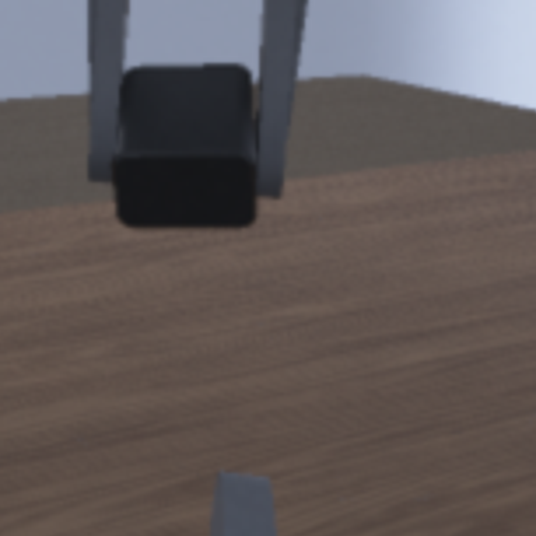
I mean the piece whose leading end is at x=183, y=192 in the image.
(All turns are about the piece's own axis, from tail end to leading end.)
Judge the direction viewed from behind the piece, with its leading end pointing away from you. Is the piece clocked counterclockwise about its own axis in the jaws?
No
